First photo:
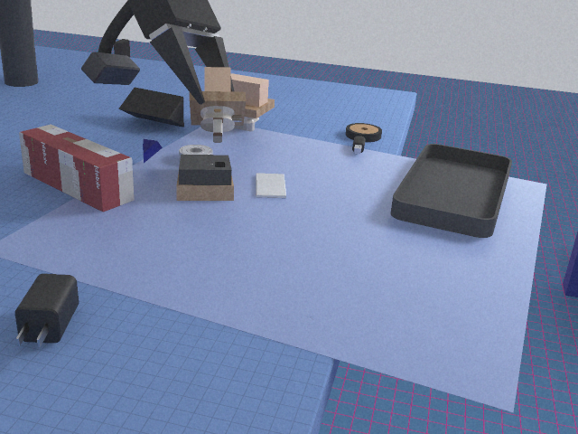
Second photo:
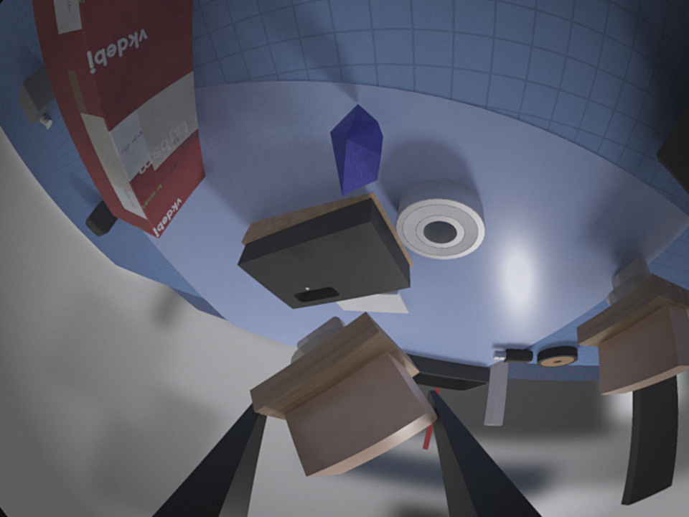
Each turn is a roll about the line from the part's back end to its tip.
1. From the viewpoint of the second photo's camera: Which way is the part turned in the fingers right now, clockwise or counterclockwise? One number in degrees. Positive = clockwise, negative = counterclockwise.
-30

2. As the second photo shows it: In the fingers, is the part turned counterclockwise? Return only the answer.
yes
